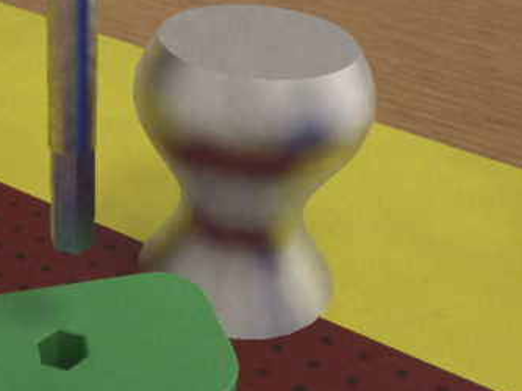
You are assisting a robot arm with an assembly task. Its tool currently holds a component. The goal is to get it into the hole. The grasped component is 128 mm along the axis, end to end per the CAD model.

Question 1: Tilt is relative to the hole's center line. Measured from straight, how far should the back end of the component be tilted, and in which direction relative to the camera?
4°, toward the camera

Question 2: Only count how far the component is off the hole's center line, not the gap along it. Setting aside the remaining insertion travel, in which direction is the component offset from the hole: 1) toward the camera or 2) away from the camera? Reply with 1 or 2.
2

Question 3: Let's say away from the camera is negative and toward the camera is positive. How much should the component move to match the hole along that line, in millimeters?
+3.1 mm

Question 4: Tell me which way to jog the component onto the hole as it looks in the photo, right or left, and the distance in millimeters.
Left, 0.8 millimeters

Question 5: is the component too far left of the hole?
no
